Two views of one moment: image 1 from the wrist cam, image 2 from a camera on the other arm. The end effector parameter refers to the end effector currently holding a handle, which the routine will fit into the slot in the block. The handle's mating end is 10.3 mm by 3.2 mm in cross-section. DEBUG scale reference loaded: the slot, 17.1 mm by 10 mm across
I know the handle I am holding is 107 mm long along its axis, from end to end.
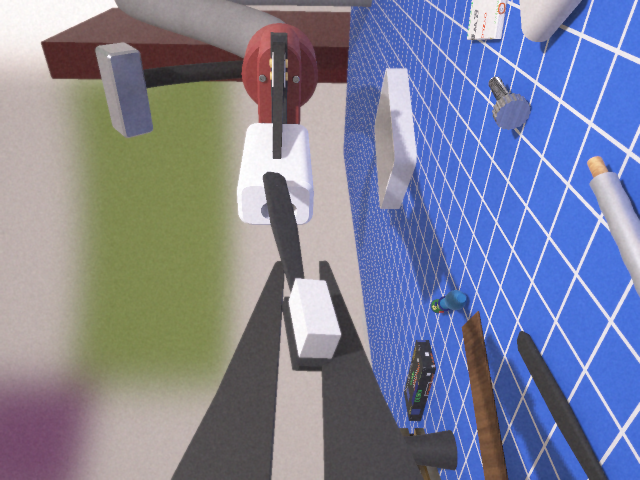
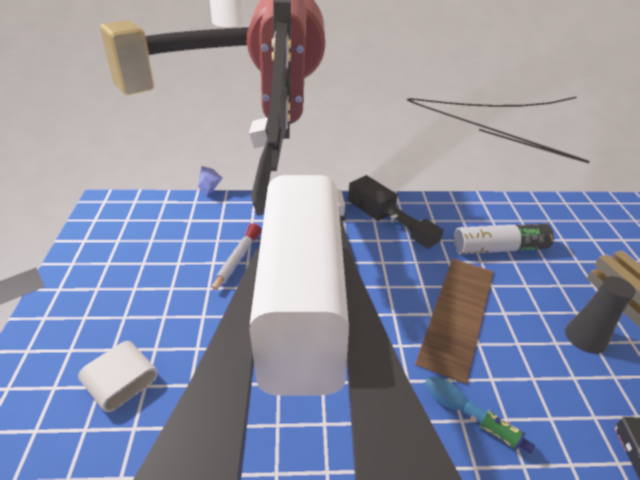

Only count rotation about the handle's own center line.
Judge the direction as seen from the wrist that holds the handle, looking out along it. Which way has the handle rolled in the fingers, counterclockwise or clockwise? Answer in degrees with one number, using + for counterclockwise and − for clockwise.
-15.1
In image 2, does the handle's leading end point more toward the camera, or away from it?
Toward
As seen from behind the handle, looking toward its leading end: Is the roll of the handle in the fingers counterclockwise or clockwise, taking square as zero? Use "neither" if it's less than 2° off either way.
Clockwise
